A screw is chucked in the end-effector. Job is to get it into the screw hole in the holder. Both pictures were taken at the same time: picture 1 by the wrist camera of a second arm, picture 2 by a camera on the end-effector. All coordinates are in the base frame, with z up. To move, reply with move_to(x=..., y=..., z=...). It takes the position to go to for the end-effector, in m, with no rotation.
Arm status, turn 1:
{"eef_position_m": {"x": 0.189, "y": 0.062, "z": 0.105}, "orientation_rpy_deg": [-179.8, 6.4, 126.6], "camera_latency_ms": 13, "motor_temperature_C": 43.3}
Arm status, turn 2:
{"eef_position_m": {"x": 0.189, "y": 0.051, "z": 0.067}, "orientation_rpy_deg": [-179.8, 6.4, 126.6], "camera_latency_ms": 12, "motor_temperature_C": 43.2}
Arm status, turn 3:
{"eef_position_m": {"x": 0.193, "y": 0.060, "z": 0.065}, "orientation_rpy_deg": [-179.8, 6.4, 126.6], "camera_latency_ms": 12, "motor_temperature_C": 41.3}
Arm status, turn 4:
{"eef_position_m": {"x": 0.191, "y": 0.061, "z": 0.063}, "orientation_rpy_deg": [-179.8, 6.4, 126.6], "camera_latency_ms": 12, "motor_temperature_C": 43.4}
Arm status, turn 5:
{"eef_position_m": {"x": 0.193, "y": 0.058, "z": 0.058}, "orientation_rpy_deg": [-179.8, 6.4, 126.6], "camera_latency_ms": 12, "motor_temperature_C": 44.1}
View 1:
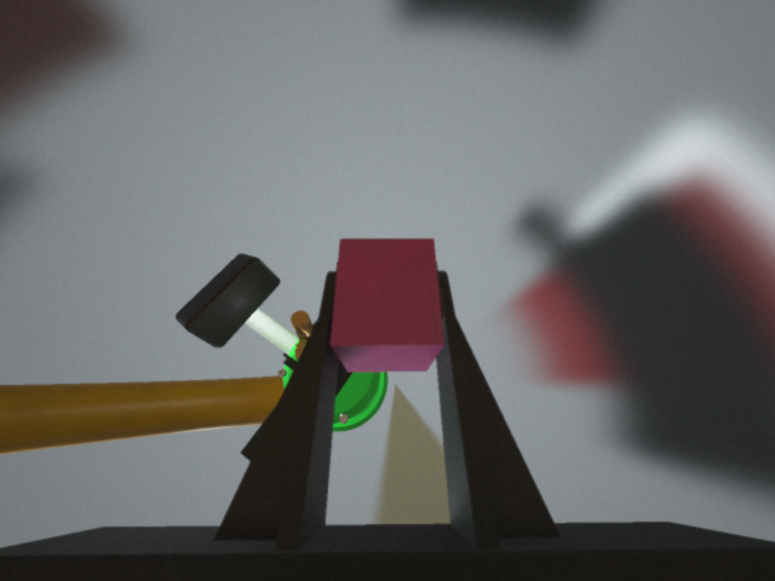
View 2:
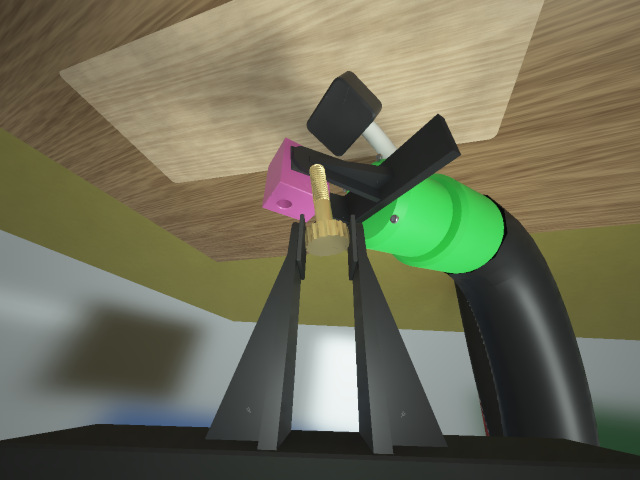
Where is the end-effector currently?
{"x": 0.193, "y": 0.058, "z": 0.058}
